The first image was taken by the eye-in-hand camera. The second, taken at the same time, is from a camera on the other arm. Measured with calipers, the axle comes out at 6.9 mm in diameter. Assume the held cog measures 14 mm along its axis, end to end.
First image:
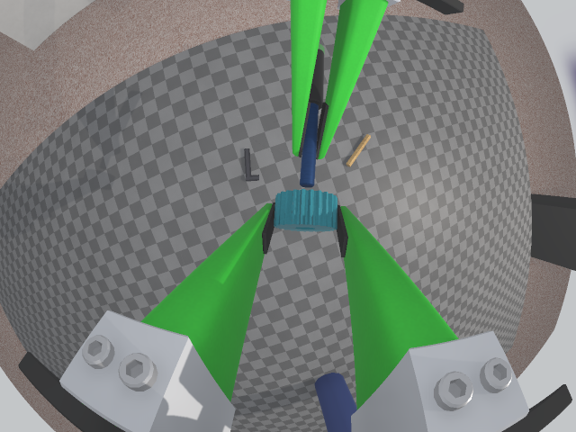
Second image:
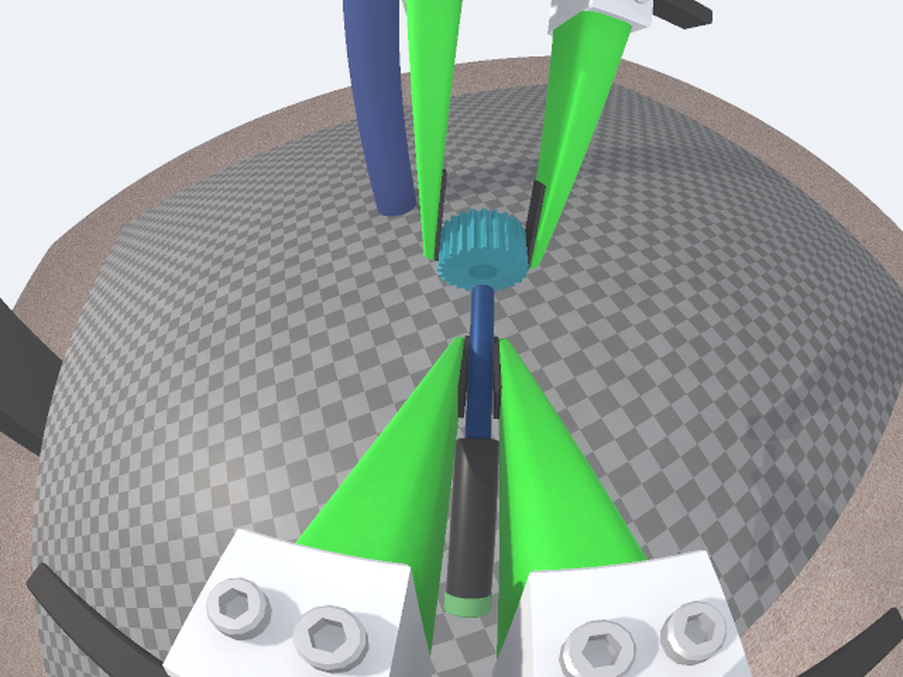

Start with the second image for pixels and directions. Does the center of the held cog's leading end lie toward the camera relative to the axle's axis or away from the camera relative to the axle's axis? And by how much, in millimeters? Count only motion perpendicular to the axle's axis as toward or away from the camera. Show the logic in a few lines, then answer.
The second image: leading end at (483, 272), axle at (483, 289)
The first image: leading end at (306, 197), axle at (306, 186)
Let g be the gap along the axis, d the offset away from the second image's camera, and s the offset to the right in the second image
s ≈ -0.2 mm
In the second image it looks 5.3 mm out along the axis: 0.87 g - 0.5 d = 5.3
In the first image it looks 5.2 mm out along the axis: 0.97 g + 0.24 d - 0.04 s = 5.2
Solving: g = 5.6 mm, d = -0.9 mm
Final answer: Toward, 0.9 mm

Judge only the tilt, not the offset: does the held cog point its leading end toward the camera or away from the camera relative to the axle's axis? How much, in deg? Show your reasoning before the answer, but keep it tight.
Leading end at (483, 272)
10 mm back along its center line: (482, 245)
If it were straight, that would be at (483, 246)
The difference has a component of 1.0 px toward the camera
At about 1.86 px/mm, that's 1.0 / 1.86 = 0.5 mm
Its back end leans asin(0.5 / 10) = 3° that way, so its leading end points away from the camera
Final answer: Away, 3°
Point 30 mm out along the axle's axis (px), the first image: (301, 251)
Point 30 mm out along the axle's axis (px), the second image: (484, 214)
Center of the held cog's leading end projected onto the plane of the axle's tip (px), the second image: (482, 288)
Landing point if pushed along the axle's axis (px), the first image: (307, 185)
